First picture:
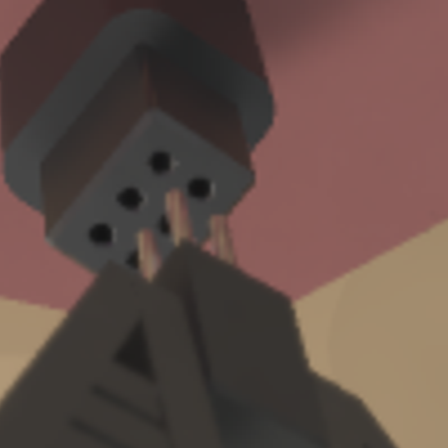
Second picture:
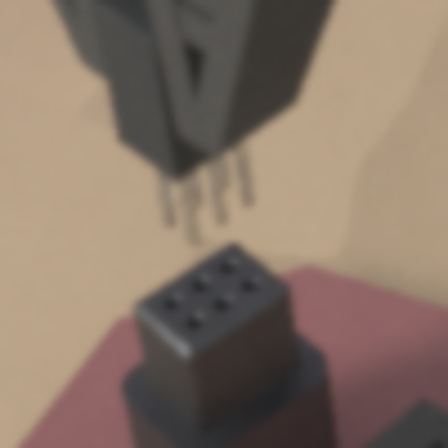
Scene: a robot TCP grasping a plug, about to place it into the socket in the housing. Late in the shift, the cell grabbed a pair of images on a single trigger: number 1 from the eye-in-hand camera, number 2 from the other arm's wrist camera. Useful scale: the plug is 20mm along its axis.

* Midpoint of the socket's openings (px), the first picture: [151, 213]
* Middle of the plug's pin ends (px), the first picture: [167, 250]
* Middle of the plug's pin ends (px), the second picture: [209, 213]
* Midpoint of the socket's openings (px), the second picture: [211, 293]
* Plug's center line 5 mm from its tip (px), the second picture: [201, 161]

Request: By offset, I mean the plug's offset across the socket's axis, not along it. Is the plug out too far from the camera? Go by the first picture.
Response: No

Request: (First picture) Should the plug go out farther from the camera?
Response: Yes

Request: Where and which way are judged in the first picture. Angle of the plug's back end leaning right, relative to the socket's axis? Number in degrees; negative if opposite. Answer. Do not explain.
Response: +0.6

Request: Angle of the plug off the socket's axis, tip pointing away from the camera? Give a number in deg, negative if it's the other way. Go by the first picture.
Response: -1.7
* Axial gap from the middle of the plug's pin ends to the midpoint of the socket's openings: 7 mm
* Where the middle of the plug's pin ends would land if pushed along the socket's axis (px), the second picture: [220, 280]
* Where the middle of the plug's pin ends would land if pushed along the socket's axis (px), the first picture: [156, 189]

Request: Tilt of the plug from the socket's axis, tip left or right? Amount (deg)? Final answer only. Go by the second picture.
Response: 0.2° left

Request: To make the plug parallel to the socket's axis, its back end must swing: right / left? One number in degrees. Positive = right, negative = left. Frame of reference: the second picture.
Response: -0.2
